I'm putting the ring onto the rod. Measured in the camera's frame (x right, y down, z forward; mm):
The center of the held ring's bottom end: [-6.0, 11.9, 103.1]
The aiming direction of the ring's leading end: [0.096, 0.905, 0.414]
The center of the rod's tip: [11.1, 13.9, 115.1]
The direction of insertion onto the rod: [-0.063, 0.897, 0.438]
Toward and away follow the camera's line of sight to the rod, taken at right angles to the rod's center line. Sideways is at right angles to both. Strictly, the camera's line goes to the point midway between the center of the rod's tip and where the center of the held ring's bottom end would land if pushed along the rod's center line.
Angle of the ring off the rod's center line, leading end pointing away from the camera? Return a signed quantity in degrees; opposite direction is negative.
-0.8
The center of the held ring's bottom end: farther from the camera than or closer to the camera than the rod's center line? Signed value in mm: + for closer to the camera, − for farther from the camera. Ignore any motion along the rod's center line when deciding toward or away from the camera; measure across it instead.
11.1
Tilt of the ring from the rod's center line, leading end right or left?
right
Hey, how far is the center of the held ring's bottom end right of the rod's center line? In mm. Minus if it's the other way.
-16.8
